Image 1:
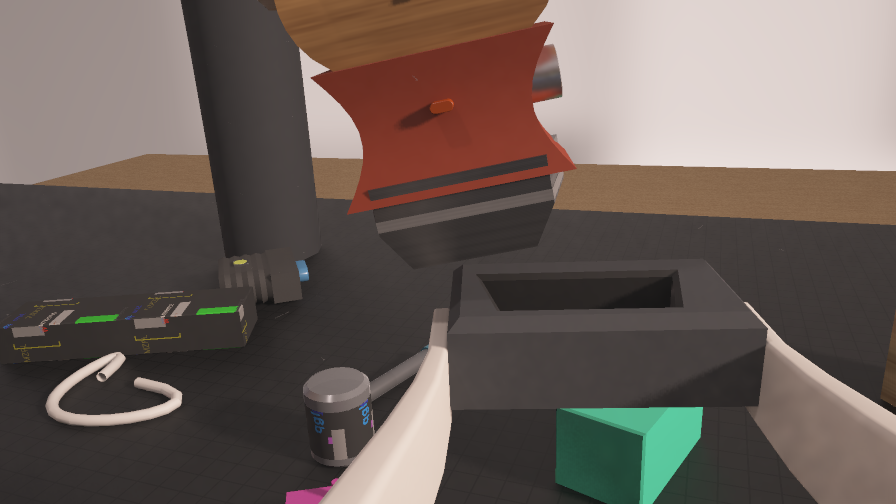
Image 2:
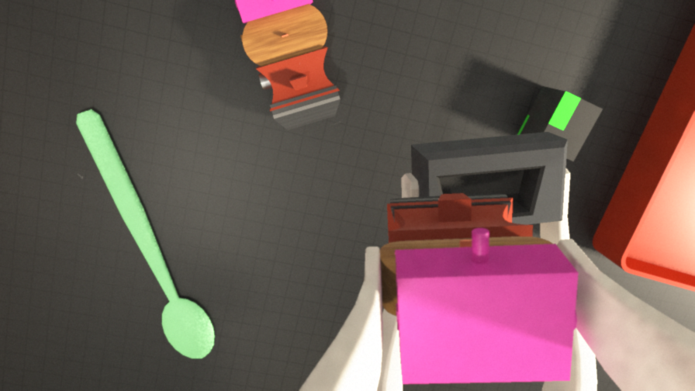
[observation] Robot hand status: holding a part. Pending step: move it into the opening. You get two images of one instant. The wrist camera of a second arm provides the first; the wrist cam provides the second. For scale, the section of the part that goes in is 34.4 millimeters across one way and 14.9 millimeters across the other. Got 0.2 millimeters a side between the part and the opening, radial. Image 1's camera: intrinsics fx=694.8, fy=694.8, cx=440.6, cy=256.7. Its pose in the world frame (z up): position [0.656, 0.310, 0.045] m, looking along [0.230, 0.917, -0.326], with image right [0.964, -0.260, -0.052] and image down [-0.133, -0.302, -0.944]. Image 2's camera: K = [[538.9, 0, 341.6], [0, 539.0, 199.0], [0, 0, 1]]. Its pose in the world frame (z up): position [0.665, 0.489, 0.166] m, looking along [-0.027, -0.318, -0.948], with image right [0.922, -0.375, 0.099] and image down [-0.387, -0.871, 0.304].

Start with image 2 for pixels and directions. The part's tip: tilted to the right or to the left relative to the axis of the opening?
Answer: Right

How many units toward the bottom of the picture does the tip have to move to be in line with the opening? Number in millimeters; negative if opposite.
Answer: -2

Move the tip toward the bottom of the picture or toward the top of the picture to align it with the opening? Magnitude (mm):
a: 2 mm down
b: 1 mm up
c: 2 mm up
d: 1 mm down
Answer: c

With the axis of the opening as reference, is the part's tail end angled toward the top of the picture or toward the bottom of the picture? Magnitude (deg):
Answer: 1° down

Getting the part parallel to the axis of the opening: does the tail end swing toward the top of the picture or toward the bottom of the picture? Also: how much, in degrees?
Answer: 1° up
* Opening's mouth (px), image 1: (582, 289)
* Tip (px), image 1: (475, 247)
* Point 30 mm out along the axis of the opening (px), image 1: (586, 115)
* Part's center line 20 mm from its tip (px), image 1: (450, 132)
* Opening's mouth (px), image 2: (490, 195)
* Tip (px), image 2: (444, 211)
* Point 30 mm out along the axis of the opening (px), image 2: (530, 227)
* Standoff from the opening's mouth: 9 mm
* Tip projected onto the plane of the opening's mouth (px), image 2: (437, 203)
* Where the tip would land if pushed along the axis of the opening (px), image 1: (476, 293)

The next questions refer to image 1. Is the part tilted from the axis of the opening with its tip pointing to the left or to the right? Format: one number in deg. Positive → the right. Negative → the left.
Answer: +10

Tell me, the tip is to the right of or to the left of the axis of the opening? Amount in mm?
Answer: 18 mm left

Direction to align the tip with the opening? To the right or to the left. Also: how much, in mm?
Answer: 18 mm right
